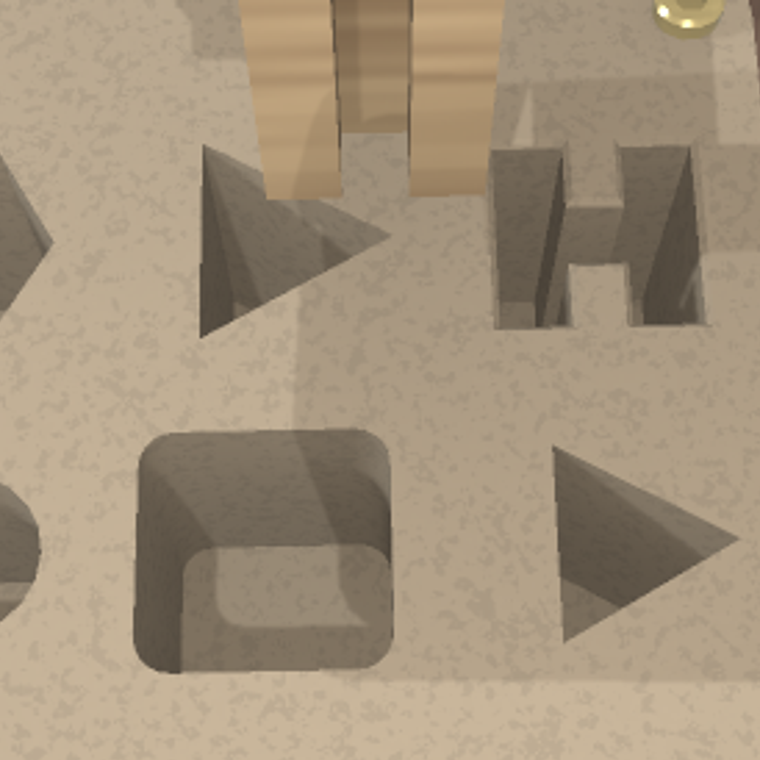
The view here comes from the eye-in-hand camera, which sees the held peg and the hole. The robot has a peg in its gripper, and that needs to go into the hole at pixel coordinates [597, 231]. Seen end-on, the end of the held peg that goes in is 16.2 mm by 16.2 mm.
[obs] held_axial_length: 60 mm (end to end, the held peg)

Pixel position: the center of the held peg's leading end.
[374, 113]
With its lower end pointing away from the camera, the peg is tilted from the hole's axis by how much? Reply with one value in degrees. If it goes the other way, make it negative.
0
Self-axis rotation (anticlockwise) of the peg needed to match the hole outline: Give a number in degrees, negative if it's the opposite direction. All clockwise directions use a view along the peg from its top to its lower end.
0
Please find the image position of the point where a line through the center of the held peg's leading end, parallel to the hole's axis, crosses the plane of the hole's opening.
[375, 177]
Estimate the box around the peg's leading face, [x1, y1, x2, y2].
[282, 34, 468, 195]
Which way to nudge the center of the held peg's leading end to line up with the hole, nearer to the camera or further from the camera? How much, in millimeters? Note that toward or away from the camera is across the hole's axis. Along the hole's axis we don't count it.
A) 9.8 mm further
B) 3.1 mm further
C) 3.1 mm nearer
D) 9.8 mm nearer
C
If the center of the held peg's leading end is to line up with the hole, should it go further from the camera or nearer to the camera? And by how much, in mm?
Nearer, 3.1 mm
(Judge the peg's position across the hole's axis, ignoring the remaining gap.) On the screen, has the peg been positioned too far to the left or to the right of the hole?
It has been positioned too far to the left.
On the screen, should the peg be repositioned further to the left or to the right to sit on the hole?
It should be repositioned further to the right.
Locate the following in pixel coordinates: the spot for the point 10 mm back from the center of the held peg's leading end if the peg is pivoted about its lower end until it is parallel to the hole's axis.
[372, 23]
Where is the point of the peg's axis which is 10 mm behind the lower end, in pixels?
[372, 23]
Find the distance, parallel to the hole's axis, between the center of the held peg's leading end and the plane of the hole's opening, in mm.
8.3 mm
